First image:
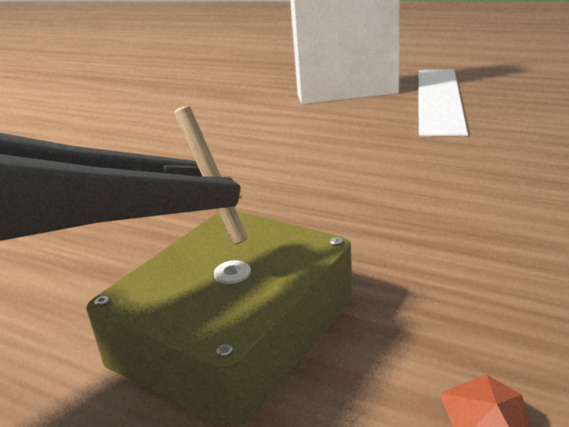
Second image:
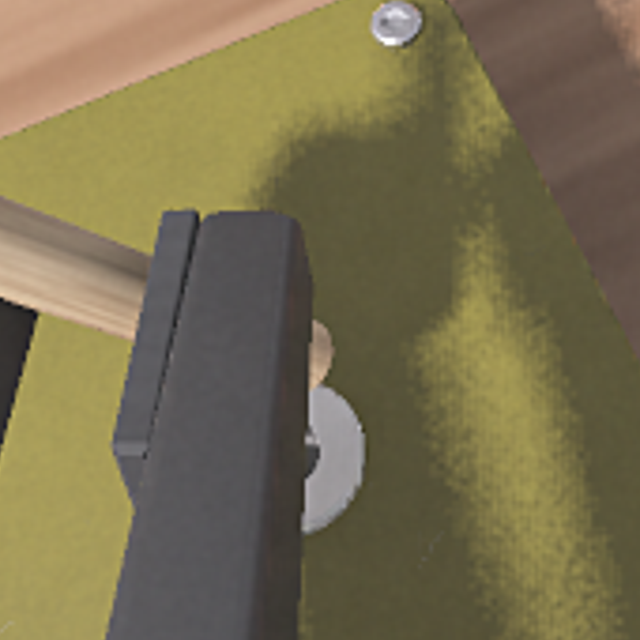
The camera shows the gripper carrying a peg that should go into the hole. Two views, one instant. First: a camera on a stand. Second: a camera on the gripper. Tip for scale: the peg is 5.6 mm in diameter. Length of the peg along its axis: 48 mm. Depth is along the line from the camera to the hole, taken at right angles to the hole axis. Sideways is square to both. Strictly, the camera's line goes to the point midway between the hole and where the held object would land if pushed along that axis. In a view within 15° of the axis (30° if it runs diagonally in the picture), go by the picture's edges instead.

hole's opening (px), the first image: (231, 269)
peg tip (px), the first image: (240, 242)
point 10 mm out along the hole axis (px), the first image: (228, 245)
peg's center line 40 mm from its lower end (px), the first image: (191, 130)
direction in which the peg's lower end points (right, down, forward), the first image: [0.39, 0.91, 0.10]
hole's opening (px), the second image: (282, 453)
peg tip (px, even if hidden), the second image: (306, 359)
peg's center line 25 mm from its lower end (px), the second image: (53, 266)
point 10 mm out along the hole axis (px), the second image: (257, 409)
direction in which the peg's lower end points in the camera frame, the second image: [0.51, 0.34, 0.79]
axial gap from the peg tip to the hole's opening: 11.6 mm
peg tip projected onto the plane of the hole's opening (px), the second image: (331, 413)
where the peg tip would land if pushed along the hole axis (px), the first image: (245, 271)
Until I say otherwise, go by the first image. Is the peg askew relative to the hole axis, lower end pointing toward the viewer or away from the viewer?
toward
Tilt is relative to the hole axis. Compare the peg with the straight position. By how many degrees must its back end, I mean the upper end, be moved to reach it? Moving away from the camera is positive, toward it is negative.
-24°
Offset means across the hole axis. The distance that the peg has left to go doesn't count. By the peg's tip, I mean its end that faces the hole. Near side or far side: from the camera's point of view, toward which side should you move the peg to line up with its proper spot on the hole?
Far side
